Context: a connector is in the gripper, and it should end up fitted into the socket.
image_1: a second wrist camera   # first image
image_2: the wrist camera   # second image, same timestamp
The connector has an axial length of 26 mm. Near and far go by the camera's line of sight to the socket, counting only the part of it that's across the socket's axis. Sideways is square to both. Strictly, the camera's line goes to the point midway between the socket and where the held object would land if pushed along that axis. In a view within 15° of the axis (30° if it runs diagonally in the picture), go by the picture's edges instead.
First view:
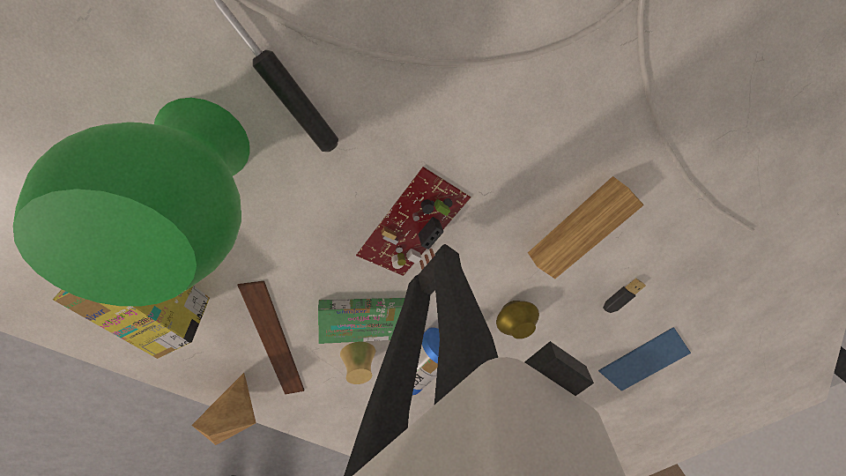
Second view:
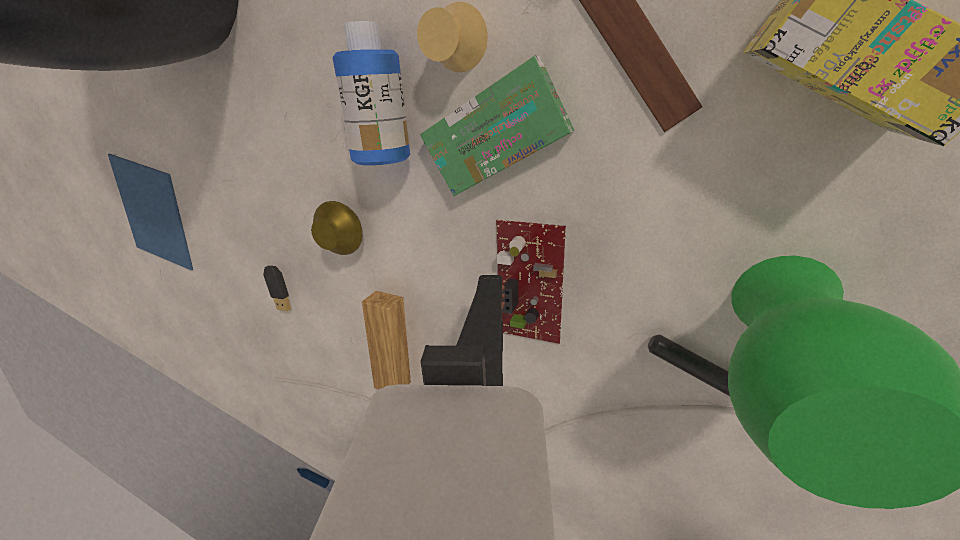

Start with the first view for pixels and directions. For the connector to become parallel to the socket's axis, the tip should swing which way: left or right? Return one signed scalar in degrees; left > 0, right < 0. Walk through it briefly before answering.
Tip at (425, 255)
20 mm back along its center line: (432, 276)
If it were straight, that would be at (432, 277)
The difference has a component of 0.2 px right
At about 1.75 px/mm, that's 0.2 / 1.75 = 0.1 mm
Its tail end leans asin(0.1 / 20) = 0° that way
Answer: 0

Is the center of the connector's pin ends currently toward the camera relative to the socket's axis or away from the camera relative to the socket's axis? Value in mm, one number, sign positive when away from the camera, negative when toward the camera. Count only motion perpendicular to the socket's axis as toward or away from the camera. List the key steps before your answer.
The first view: tip at (425, 255), socket at (432, 238)
The second view: tip at (503, 295), socket at (506, 301)
Let g be the gap along the axis, d the offset away from the first view's camera, and s the offset to the right in the first view
s ≈ -7.1 mm
In the first view it looks 8.1 mm out along the axis: 0.62 g + 0.78 d + 0.02 s = 8.1
In the second view it looks -3.3 mm across the axis (right is positive): -0.99 d - 0.14 s = -3.3
Solving: g = 7.8 mm, d = 4.3 mm
Answer: 4.3

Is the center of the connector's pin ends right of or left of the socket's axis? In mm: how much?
left, 7.1 mm
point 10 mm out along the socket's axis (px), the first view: (436, 248)
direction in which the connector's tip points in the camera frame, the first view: [-0.19, -0.58, 0.79]
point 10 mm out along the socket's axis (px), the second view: (500, 309)
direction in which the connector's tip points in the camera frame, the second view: [0.38, -0.42, 0.82]
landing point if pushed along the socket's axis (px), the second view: (508, 288)
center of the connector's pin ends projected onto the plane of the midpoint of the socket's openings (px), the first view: (423, 247)
